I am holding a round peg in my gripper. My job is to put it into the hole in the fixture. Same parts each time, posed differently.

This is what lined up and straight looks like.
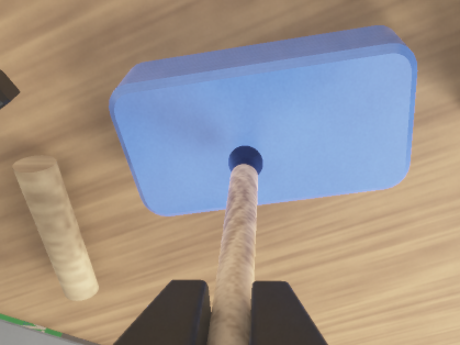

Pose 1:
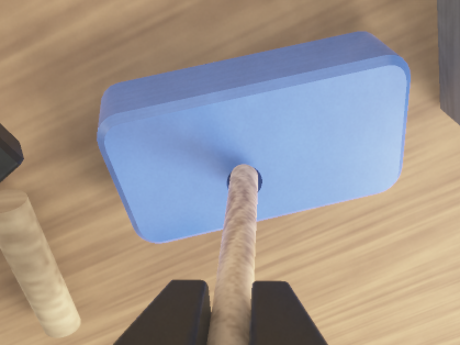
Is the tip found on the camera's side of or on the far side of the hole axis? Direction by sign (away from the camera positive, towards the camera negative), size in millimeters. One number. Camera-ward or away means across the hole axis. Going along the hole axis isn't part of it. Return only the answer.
-2.3
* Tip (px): [244, 177]

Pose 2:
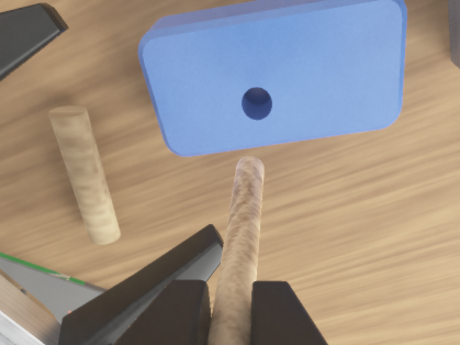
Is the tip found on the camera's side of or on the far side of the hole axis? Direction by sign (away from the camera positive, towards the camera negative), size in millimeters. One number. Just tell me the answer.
3.9
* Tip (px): [250, 169]

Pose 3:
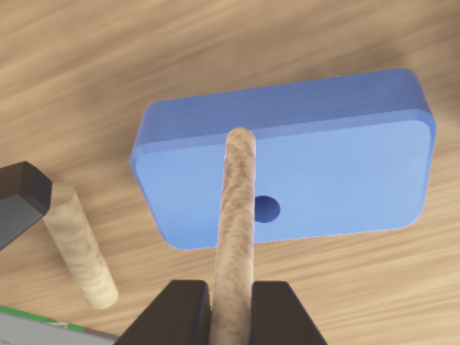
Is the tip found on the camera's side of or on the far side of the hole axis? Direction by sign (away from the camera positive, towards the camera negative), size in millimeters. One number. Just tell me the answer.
-20.0
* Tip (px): [240, 141]

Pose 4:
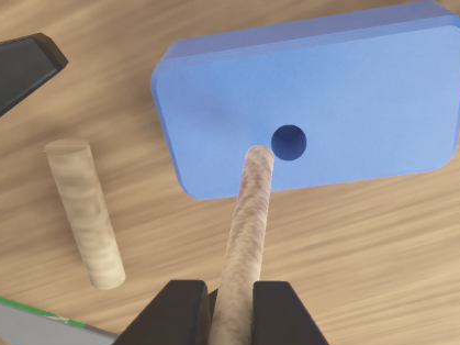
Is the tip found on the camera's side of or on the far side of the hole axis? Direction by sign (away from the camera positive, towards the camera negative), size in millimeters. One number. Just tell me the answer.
0.2
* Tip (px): [259, 158]

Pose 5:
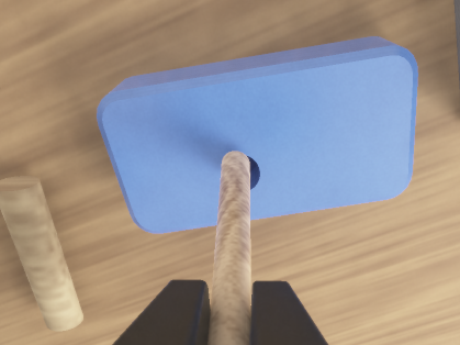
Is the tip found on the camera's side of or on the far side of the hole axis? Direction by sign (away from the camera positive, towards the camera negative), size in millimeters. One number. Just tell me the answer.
-2.6
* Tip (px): [235, 164]

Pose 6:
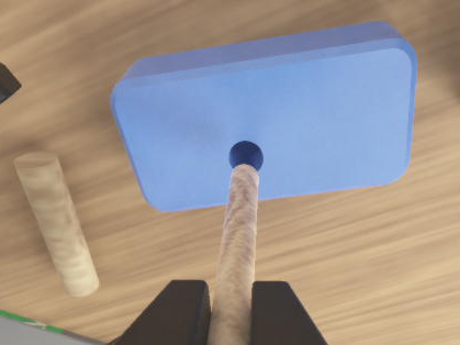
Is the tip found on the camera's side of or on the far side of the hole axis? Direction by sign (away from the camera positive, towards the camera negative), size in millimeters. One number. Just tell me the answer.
0.7
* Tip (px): [244, 177]

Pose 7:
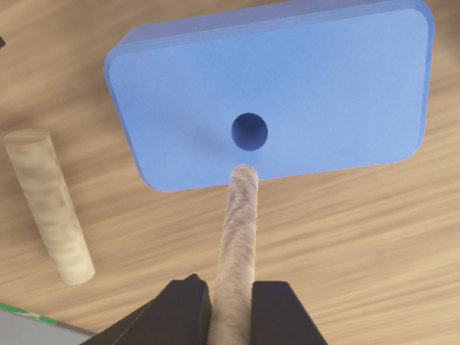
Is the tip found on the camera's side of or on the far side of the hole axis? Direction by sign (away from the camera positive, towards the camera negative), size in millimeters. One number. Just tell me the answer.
8.8
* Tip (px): [244, 177]
